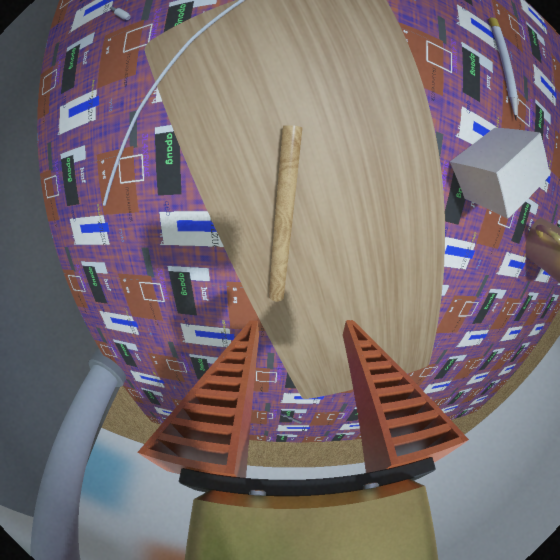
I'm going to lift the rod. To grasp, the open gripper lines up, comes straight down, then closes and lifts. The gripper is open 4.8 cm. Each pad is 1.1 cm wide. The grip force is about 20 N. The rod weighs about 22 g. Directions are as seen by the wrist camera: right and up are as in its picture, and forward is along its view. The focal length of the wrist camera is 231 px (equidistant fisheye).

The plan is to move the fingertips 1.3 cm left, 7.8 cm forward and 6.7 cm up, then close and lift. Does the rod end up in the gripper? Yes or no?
No
